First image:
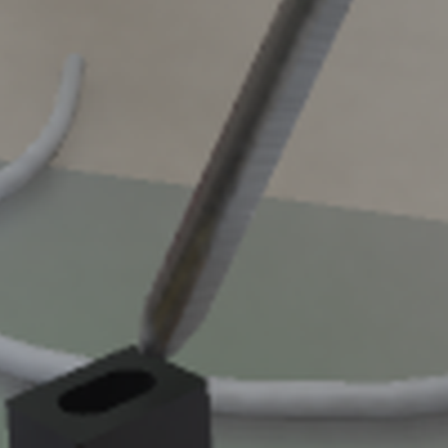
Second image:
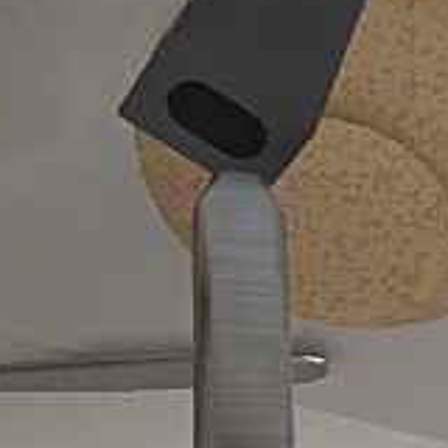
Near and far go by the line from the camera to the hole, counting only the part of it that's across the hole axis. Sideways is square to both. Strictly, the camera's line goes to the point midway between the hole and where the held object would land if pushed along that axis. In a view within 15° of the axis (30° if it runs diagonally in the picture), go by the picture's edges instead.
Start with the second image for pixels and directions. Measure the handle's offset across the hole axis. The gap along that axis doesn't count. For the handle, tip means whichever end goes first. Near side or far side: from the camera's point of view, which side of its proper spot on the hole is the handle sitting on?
Far side
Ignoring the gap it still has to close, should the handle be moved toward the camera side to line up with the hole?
Yes
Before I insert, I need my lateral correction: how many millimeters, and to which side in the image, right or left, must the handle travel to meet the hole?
4 mm, left
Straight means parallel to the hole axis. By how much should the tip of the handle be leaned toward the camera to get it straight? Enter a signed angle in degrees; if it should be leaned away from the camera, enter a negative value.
-18°
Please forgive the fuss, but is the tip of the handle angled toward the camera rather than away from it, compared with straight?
Yes
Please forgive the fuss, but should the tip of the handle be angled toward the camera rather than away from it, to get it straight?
No
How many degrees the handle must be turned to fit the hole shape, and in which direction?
17° clockwise
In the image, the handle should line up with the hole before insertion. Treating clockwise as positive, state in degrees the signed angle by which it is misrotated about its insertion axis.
-17°
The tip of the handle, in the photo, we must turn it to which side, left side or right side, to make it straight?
right
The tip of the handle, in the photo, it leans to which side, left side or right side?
left
